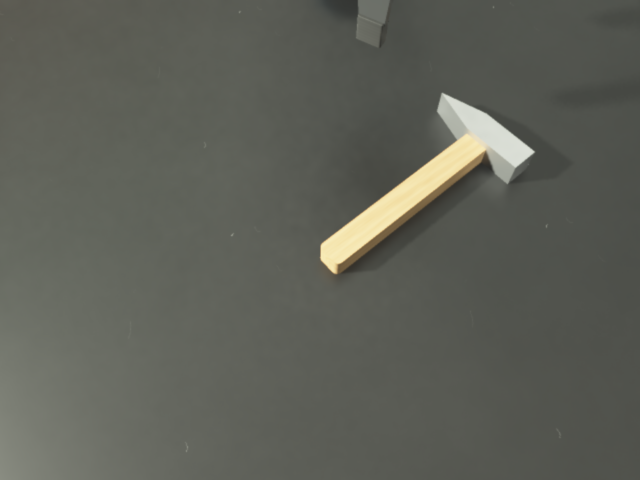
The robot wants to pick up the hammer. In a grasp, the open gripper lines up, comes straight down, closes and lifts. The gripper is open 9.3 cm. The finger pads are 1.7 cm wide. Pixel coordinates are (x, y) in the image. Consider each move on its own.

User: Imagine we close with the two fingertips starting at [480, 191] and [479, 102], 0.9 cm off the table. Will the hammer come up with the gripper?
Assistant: Yes

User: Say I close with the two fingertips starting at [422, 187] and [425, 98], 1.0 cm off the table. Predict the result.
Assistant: A finger hits the hammer on the way in.

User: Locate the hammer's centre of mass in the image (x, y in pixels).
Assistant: [478, 146]

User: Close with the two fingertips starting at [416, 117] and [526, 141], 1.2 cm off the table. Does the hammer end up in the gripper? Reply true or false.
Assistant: true

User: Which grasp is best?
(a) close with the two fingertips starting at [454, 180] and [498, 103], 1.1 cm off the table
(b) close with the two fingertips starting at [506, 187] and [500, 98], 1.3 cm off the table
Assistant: (b)
